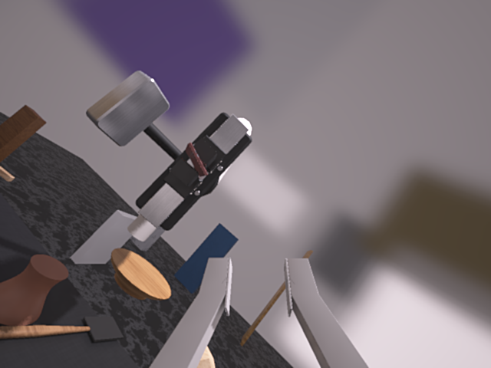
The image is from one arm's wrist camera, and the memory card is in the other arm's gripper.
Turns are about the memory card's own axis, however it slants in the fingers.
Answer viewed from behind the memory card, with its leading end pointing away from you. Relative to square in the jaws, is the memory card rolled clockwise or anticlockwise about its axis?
Anticlockwise
